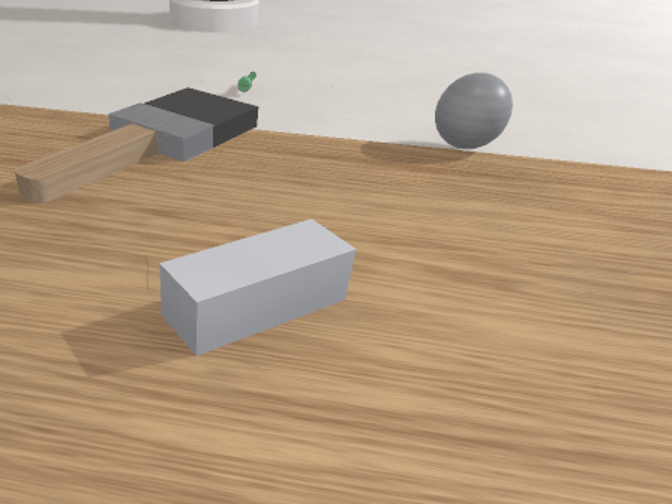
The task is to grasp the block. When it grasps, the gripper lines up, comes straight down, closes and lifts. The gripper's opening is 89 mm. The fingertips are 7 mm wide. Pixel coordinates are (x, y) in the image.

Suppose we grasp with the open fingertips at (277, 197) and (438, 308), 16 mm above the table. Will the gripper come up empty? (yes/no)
yes
